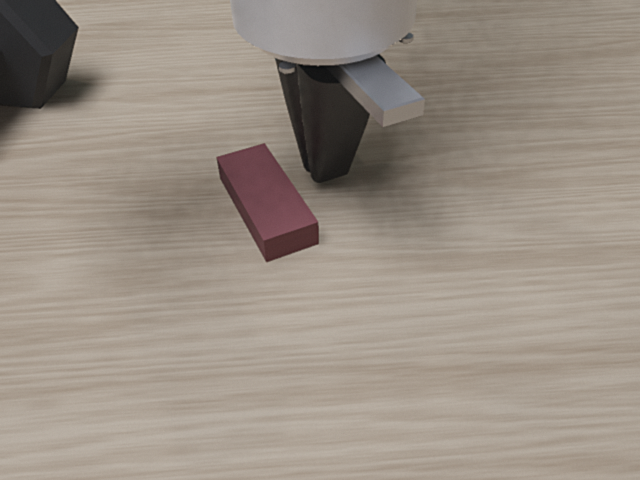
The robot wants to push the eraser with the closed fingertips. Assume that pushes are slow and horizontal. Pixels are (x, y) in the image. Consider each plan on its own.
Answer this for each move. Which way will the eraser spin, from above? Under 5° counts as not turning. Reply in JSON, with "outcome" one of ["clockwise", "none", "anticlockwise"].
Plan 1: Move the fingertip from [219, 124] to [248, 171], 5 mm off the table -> {"outcome": "none"}
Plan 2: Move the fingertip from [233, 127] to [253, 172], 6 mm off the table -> {"outcome": "none"}
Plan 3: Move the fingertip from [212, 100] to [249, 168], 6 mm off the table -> {"outcome": "none"}
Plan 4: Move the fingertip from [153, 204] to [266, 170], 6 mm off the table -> {"outcome": "clockwise"}
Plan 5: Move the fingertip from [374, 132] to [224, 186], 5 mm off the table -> {"outcome": "anticlockwise"}
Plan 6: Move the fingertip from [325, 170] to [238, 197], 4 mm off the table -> {"outcome": "anticlockwise"}
